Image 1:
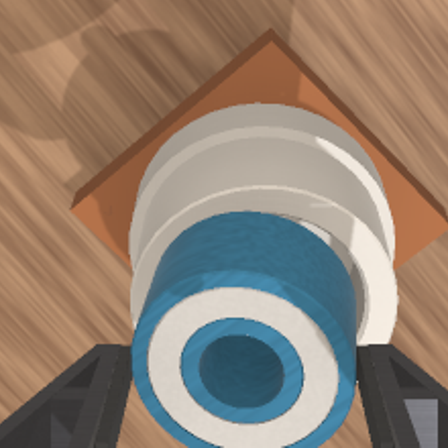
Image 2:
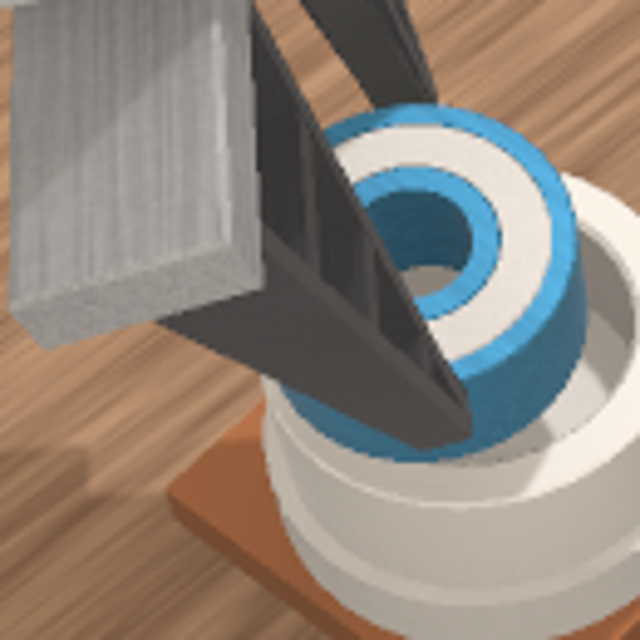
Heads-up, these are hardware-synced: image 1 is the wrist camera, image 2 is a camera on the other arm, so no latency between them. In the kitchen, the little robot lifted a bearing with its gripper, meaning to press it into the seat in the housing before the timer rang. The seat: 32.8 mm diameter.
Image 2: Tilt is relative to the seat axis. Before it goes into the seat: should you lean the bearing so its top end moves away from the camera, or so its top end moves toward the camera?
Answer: away
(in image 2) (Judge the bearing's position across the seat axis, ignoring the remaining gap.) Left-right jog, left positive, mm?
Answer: -4.3 mm
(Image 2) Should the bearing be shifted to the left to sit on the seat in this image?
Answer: No
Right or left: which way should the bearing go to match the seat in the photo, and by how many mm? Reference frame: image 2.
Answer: Right, 4.3 mm
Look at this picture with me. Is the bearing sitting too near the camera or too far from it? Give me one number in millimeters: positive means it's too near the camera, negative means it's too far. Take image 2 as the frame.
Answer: +1.5 mm
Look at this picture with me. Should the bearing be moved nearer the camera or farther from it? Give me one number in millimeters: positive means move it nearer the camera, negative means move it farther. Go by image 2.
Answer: -1.5 mm
